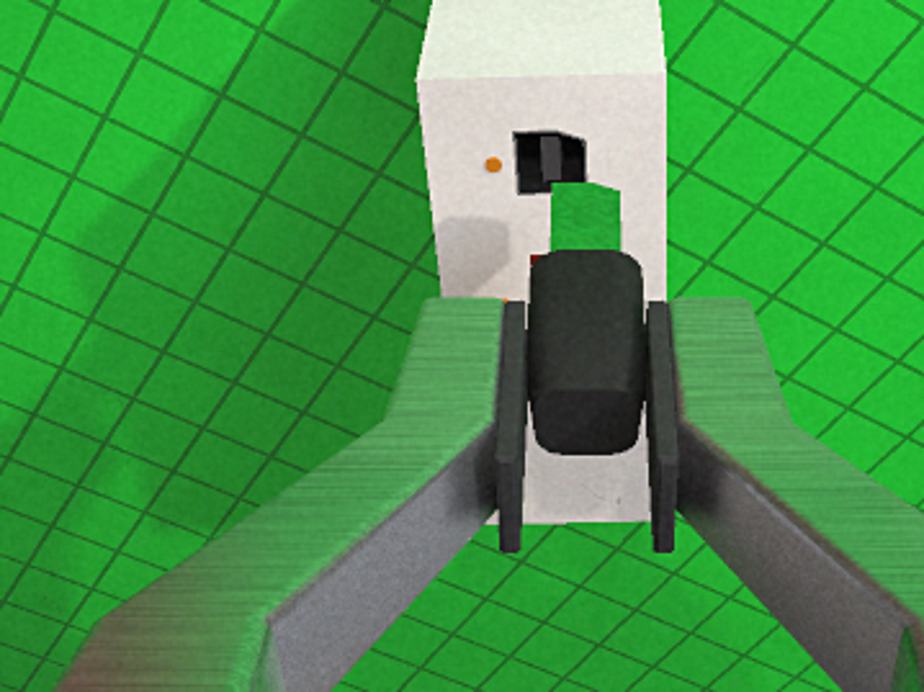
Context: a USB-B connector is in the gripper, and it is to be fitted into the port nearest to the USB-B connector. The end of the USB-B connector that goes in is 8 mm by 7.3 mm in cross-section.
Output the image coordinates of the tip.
(585, 209)

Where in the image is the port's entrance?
(550, 162)

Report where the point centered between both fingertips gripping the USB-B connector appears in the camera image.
(586, 344)

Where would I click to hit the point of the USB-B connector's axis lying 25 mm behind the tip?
(586, 381)

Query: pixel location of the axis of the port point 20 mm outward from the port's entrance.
(546, 272)

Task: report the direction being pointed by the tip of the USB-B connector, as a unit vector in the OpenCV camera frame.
[0.01, -0.57, 0.82]

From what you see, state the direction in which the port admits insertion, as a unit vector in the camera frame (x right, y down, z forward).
[0.01, -0.53, 0.85]

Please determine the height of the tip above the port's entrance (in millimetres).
12.2 mm

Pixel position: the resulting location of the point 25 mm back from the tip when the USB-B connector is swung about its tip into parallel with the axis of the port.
(586, 373)

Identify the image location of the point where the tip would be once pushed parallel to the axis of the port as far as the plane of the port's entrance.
(585, 146)

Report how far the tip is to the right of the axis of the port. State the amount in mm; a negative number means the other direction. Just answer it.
4.1

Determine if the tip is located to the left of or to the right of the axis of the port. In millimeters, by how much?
Right, 4.1 mm

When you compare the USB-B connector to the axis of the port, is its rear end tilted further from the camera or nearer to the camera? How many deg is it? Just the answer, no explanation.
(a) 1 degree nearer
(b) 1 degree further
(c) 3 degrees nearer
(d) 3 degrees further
d

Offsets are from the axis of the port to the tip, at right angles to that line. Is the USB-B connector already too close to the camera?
Yes

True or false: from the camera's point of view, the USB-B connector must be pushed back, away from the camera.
True

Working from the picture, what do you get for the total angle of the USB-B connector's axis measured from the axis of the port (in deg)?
3 degrees
